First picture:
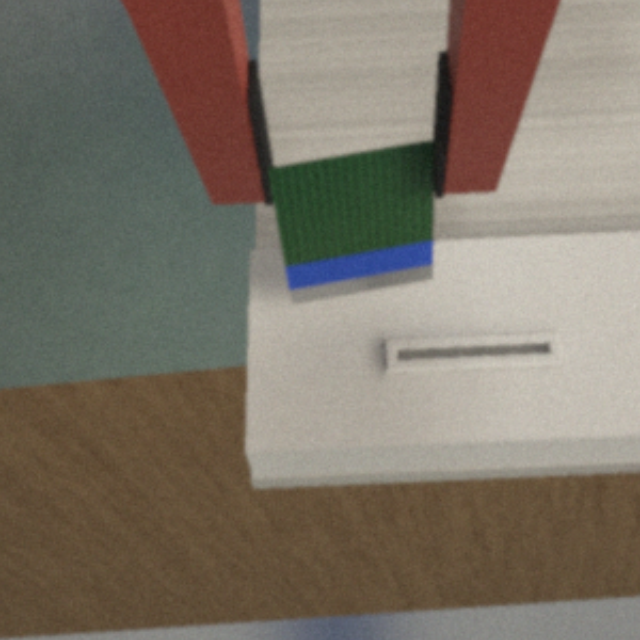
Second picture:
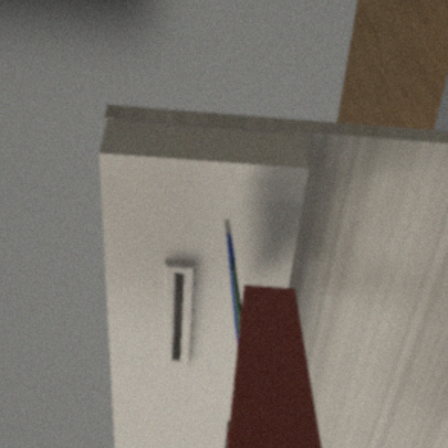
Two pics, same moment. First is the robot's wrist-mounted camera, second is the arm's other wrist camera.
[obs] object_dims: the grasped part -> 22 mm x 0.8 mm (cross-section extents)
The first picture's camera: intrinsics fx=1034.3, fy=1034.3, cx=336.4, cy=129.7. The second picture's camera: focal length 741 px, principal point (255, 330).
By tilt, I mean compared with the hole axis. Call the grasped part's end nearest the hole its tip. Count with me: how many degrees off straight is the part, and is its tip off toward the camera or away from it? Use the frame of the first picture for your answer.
5 degrees, toward the camera.
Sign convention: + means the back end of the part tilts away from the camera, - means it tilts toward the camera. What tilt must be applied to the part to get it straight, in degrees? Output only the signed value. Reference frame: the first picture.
-5
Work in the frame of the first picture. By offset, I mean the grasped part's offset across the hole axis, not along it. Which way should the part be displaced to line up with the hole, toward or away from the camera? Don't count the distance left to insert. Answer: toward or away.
toward
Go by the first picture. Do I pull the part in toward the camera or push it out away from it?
Pull it in toward the camera, 7 mm.
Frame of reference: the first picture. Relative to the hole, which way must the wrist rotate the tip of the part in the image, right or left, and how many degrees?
Left, 2 degrees
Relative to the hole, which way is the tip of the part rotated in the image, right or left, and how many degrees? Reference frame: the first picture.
Right, 2 degrees
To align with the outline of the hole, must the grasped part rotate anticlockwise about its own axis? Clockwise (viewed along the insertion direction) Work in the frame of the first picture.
No
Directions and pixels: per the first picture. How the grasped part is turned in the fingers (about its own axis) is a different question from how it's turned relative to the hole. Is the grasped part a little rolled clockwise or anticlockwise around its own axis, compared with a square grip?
Anticlockwise
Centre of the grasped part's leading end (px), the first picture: (362, 289)
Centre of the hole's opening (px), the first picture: (472, 350)
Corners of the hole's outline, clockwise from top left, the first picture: (396, 348), (547, 341), (549, 351), (397, 358)
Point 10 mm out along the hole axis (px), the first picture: (477, 320)
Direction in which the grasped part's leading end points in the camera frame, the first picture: [0.06, 0.66, 0.75]
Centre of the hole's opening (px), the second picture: (178, 319)
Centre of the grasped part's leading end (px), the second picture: (231, 271)
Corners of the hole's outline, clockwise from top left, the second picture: (175, 273), (184, 274), (180, 360), (172, 360)
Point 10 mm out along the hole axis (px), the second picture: (175, 357)
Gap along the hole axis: 0.4 cm
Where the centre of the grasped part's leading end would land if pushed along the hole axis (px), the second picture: (231, 256)
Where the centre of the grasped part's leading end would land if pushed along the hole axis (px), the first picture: (362, 301)
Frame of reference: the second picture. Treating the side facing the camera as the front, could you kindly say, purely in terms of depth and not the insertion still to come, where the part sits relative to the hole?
In front of it
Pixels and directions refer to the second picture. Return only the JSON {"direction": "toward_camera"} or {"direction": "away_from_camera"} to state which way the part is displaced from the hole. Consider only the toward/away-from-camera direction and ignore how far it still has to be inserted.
{"direction": "toward_camera"}
